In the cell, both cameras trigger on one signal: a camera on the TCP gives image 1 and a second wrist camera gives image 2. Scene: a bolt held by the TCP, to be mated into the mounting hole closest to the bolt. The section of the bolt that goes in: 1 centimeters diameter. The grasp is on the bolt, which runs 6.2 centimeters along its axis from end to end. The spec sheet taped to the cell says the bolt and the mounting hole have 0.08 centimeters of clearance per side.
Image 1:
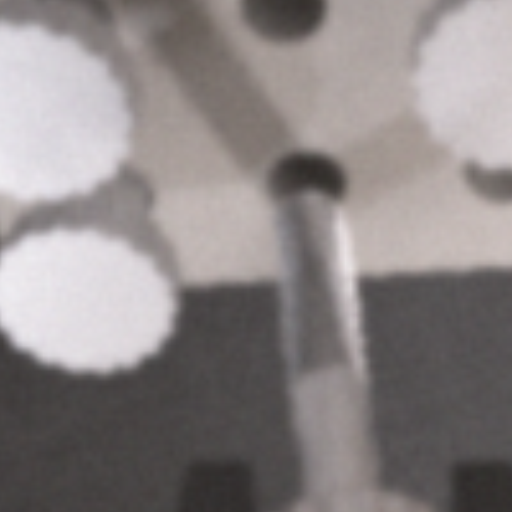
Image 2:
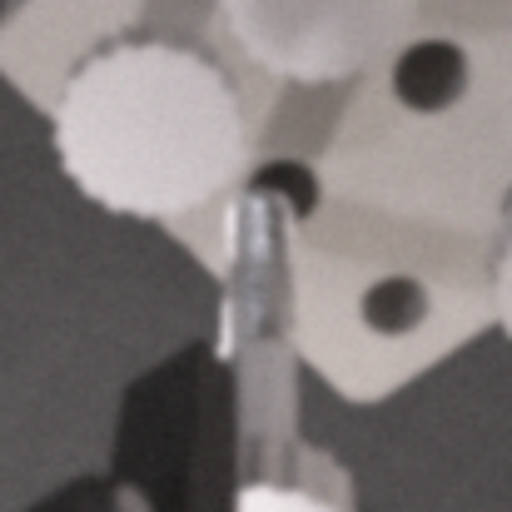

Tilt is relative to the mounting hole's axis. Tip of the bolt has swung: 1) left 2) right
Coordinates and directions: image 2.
2
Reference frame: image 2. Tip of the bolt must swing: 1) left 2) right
1
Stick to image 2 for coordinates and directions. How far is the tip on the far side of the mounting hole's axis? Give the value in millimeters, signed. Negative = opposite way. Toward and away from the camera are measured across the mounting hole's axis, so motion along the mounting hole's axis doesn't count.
2.2
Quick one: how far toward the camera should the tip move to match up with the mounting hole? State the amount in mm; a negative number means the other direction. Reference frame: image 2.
2.2
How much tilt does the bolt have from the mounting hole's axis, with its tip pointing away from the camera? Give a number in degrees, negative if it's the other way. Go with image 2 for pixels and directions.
-10.5
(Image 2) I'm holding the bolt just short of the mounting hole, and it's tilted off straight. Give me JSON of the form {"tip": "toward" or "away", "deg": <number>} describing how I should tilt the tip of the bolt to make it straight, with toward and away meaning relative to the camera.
{"tip": "away", "deg": 10.5}
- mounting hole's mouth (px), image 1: [307, 183]
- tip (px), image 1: [307, 215]
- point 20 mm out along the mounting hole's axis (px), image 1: [300, 271]
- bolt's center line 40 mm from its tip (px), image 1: [334, 447]
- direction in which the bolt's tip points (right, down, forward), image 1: [-0.11, -0.69, 0.71]
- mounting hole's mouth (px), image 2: [283, 192]
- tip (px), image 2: [261, 213]
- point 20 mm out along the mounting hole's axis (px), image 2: [290, 259]
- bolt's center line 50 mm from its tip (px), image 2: [256, 472]
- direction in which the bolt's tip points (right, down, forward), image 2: [0.04, -0.69, 0.73]
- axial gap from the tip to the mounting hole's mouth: 1.9 mm
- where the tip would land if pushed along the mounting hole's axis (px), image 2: [261, 207]
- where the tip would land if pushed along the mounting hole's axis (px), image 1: [308, 207]
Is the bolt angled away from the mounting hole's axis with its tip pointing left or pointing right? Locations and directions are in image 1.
left
